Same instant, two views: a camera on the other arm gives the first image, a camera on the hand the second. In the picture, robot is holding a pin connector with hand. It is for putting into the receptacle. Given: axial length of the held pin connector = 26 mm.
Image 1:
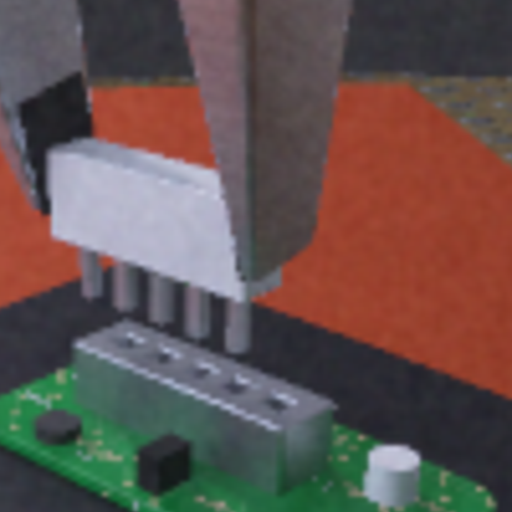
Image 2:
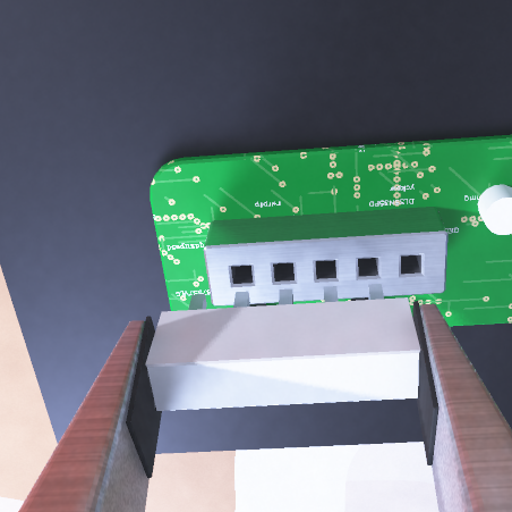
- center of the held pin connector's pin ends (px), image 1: x=161, y=320
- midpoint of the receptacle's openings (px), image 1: x=198, y=369
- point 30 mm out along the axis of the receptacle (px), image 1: x=201, y=190
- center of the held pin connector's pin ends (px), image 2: x=286, y=294
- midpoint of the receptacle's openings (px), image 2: x=326, y=270
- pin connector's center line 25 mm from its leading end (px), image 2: x=283, y=379
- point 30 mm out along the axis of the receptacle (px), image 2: x=332, y=366
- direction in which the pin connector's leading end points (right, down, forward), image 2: [0.02, -0.51, 0.86]
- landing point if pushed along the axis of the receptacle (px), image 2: x=287, y=277
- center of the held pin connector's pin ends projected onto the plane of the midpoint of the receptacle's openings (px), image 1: x=160, y=357

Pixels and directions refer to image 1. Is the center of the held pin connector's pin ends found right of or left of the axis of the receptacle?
left

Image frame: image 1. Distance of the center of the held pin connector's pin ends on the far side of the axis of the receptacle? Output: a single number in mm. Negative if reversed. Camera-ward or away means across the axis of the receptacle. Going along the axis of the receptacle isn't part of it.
+4.4
